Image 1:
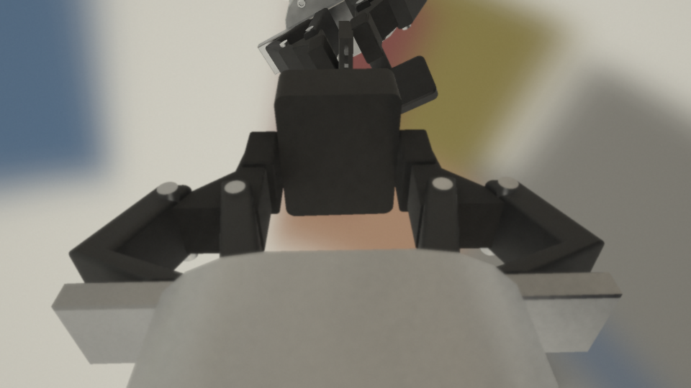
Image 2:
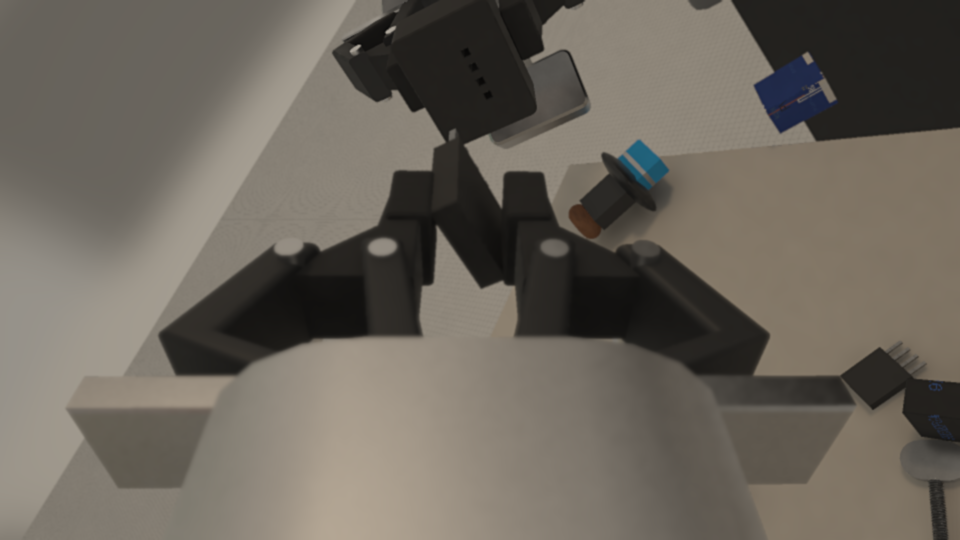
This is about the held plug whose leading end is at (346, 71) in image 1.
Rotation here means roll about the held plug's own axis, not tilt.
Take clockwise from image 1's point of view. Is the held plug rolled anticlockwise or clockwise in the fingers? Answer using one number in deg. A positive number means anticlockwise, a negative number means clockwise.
-28
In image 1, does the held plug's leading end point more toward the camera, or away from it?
toward
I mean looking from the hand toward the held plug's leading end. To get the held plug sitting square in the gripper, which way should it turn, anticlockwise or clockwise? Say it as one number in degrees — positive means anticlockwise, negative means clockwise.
-28
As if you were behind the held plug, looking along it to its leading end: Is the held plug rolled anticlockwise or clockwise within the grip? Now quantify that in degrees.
anticlockwise, 28 deg
